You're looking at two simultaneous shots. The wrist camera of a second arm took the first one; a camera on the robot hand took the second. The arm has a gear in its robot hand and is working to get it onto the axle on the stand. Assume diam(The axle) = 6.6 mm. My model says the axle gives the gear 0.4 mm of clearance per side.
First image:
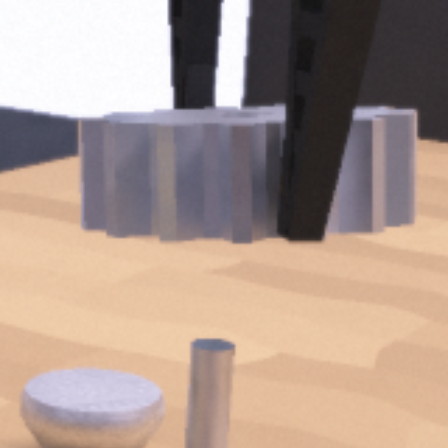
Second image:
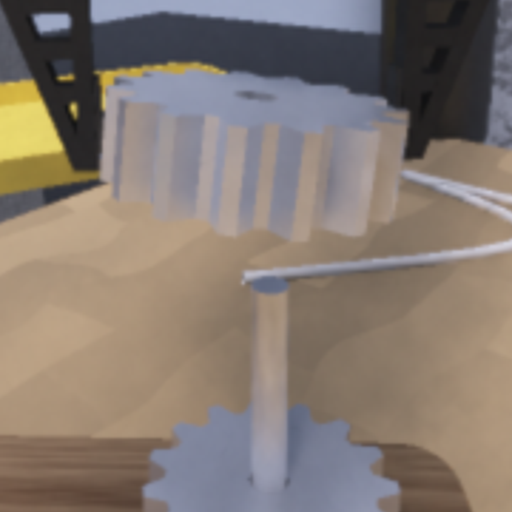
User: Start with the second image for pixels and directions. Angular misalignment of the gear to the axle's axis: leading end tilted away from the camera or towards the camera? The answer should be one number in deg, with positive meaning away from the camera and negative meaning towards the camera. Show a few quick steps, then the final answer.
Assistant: If it were straight, the gear would be seen about 69° from end-on
It's seen about 73° from end-on
Its top leans 73 - 69 = 4° away from the camera, so its leading end points towards the camera
=> -4
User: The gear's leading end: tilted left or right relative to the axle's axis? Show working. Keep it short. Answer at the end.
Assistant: Leading end at [245, 185]
10 mm back along its center line: [252, 126]
If it were straight, that would be at [245, 127]
The difference has a component of 6.8 px right
At about 6.21 px/mm, that's 6.8 / 6.21 = 1.1 mm
Its top leans asin(1.1 / 10) = 6° that way, so its leading end points left
=> left
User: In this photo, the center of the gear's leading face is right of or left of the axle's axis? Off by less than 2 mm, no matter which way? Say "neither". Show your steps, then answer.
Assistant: Leading end at [245, 185], axle at [269, 285]
Gap along the axis ≈ 19.8 mm
Pushed straight on, it lands at [246, 293]
Its miss has a component of 23.5 px left
Scale that way ≈ 5.79 px/mm
Offset = 23.5 / 5.79 = 4.1 mm
=> left
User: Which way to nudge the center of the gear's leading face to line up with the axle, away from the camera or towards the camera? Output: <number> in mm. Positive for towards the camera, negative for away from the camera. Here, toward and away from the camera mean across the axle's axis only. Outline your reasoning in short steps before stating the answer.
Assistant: The second image: leading end at [245, 185], axle at [269, 285]
The first image: leading end at [248, 220], axle at [213, 344]
Let g be the gap along the axis, d the offset away from the second image's camera, and s the offset to the right in the second image
s ≈ -4.1 mm
In the second image it looks 15.9 mm out along the axis: 0.88 g + 0.47 d + 0.01 s = 15.9
In the first image it looks 3.9 mm across the axis (right is positive): -0.99 d - 0.17 s = 3.9
Solving: g = 19.8 mm, d = -3.2 mm
=> -3.2
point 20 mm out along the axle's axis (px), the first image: [221, 212]
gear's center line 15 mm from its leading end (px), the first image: [246, 115]
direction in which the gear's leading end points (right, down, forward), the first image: [0.02, 0.98, 0.19]
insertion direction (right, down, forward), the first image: [-0.06, 0.96, 0.28]
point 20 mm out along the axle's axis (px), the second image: [270, 177]
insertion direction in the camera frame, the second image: [0.03, 0.96, 0.27]
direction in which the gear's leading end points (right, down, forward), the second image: [-0.08, 0.97, 0.21]
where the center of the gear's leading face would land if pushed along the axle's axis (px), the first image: [238, 353]
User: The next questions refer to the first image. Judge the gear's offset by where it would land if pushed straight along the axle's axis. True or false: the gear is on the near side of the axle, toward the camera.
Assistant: True
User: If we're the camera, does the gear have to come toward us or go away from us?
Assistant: away from us
